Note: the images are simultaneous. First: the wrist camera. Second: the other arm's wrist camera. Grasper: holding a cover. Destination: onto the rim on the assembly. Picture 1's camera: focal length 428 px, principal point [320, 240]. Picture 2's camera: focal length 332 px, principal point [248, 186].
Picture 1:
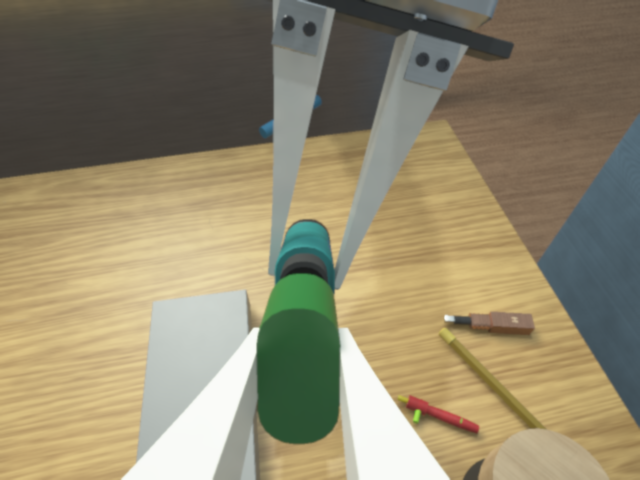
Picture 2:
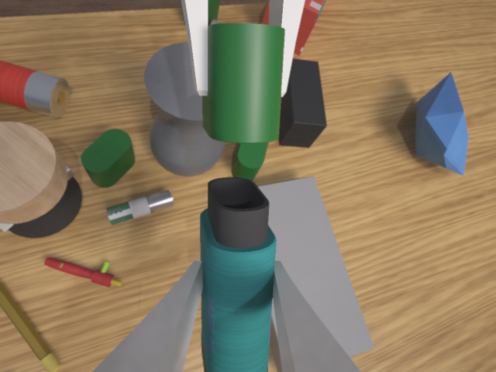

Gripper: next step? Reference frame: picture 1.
It's lined up and straight, so guide it straight on.
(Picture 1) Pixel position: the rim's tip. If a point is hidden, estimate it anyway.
[303, 306]
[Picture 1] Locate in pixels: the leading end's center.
[302, 330]
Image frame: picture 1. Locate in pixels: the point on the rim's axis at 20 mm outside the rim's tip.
[302, 326]
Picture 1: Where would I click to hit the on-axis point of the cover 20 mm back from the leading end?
[300, 357]
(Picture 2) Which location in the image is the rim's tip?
[236, 191]
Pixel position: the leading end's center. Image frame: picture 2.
[237, 131]
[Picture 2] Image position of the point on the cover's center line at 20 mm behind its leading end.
[239, 72]
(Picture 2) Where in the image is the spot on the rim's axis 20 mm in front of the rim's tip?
[237, 139]
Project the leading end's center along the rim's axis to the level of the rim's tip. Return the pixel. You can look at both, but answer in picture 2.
[236, 191]
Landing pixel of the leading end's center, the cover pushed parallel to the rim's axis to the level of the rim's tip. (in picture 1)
[303, 306]
